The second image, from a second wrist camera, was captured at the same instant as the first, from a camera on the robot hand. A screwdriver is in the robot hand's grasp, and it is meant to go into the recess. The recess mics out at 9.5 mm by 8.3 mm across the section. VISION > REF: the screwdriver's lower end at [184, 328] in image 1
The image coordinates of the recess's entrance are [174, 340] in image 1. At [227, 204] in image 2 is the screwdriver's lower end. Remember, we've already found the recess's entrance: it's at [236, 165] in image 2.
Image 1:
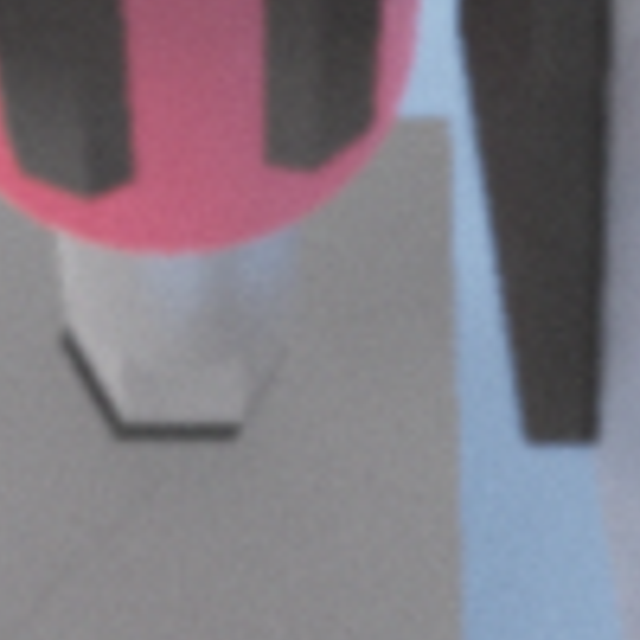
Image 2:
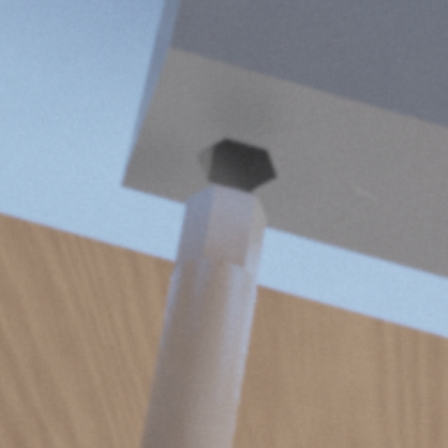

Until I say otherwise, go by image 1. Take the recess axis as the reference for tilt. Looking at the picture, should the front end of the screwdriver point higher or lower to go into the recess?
higher
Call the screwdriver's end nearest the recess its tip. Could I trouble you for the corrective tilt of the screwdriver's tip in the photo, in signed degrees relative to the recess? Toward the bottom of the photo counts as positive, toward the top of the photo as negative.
-3°
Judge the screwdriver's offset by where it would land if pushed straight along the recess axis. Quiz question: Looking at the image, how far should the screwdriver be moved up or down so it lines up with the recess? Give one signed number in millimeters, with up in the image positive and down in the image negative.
+1.0 mm
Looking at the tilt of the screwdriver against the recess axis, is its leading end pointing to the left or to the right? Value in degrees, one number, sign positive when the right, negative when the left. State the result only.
1
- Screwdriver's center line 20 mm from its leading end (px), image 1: [176, 167]
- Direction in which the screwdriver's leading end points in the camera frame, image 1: [0.02, 0.45, 0.89]
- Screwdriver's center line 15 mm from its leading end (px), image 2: [207, 322]
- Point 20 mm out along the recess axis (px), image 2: [209, 312]
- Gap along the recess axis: 6.4 mm
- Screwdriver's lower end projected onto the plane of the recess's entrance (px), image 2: [236, 159]
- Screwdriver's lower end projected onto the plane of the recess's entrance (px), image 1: [183, 364]
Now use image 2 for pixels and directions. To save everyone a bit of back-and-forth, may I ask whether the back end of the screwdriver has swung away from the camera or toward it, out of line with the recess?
Away
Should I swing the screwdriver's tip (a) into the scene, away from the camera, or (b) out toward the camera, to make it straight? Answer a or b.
a
